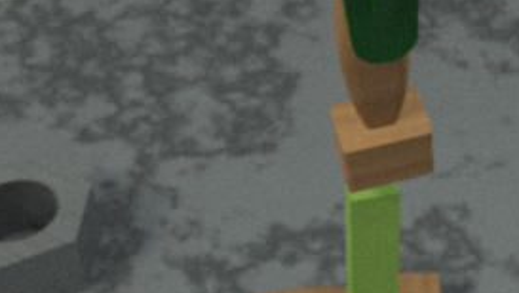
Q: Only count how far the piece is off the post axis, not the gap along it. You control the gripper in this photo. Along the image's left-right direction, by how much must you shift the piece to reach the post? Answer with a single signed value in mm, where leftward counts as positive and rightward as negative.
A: +2.3 mm

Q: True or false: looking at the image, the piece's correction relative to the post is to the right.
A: False

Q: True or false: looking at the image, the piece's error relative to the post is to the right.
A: True

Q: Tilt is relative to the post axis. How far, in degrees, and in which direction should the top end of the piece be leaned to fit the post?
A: 4.2° to the right

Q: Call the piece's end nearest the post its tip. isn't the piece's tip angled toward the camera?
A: no

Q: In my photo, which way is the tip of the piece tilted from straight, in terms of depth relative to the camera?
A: Away from the camera

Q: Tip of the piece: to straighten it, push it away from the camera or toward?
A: Toward
